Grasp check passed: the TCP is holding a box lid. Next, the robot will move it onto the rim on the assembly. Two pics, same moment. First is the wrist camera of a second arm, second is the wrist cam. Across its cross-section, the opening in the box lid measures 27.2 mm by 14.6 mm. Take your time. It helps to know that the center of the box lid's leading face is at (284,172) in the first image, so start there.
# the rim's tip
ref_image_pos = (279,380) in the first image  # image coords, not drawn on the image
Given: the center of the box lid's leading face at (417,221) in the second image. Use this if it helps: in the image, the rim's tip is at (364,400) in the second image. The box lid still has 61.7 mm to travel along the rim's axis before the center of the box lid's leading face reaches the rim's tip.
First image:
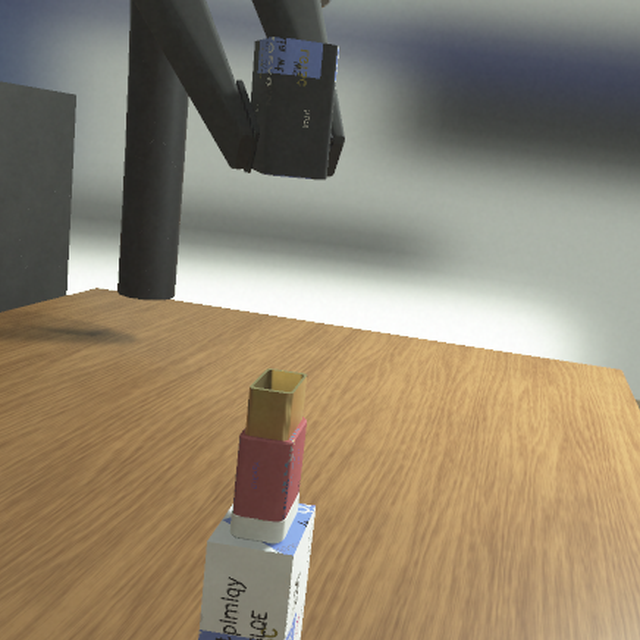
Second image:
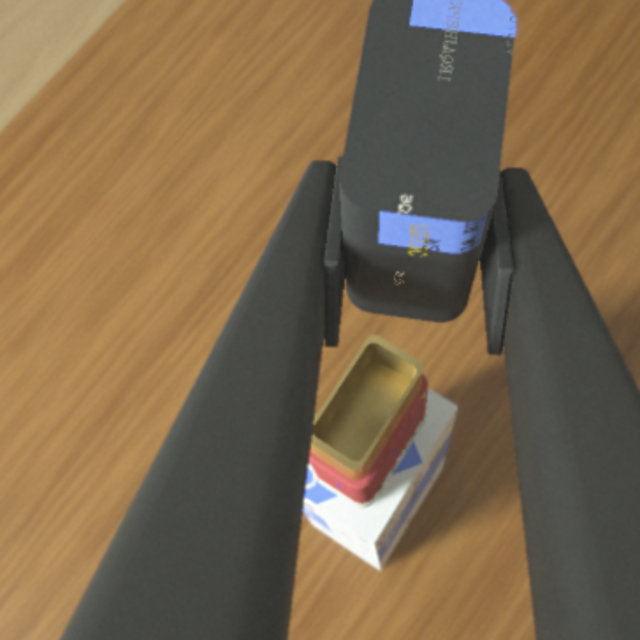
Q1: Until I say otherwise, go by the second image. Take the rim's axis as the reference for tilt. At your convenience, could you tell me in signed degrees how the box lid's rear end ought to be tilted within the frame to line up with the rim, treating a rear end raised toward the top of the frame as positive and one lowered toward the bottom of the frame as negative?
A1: -2°
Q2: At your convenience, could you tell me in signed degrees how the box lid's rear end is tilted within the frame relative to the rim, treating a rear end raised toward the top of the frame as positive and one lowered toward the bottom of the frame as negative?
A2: +2°
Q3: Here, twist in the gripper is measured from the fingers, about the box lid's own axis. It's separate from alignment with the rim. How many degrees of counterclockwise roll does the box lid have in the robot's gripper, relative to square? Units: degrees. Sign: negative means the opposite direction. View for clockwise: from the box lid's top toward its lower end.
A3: -6
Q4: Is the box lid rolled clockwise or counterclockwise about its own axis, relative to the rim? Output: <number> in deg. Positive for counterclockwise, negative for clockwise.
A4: 24
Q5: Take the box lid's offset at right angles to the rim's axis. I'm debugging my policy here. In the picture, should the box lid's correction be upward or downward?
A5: Downward
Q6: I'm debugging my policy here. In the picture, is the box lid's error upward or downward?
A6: Upward
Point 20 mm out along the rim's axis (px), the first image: (286,315)
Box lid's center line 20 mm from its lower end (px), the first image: (291,96)
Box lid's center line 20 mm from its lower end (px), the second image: (424,154)
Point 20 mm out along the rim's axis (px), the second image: (361,375)
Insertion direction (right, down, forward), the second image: [0.06, 0.36, 0.93]
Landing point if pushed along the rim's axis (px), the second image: (411,342)
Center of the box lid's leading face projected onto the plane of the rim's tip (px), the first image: (263,392)
